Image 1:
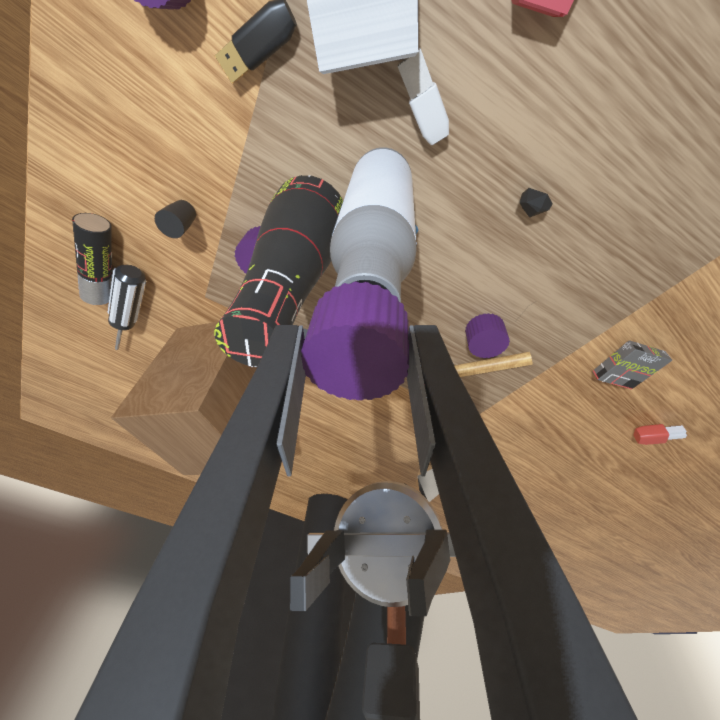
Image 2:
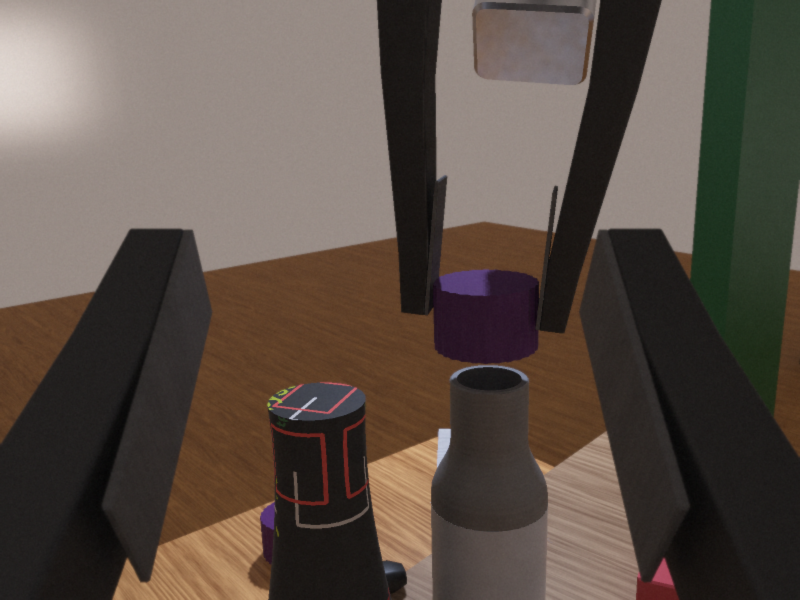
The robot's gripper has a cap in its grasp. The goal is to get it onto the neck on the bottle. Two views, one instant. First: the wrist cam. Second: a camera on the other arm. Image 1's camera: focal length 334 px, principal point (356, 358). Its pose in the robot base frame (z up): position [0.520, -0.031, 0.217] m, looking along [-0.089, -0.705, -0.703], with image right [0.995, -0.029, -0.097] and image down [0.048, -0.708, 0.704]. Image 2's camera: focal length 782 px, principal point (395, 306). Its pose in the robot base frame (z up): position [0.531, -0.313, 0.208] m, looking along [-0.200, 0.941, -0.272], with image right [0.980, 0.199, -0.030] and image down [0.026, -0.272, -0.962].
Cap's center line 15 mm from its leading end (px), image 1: (355, 356)
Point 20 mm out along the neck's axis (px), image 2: (489, 312)
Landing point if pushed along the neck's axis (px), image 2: (485, 378)
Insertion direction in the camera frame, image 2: [0.03, 0.96, 0.27]
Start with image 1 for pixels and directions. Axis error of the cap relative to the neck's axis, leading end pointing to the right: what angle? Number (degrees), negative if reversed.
0
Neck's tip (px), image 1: (366, 304)
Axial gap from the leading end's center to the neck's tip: 0.0100 m
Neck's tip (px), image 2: (489, 378)
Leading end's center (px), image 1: (360, 322)
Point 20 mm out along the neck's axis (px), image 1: (360, 344)
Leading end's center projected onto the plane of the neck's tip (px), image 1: (363, 304)
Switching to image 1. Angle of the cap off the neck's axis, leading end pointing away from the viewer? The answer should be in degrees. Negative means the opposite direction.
0
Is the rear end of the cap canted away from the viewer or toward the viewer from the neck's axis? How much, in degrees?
0°
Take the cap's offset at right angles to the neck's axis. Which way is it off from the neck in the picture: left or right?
Left
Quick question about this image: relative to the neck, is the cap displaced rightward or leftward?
It's displaced leftward.
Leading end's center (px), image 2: (485, 345)
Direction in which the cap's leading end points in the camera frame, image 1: [0.10, -0.71, 0.70]
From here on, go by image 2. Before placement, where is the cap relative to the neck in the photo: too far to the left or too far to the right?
It's too far to the left.
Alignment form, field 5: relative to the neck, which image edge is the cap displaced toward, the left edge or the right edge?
Left edge
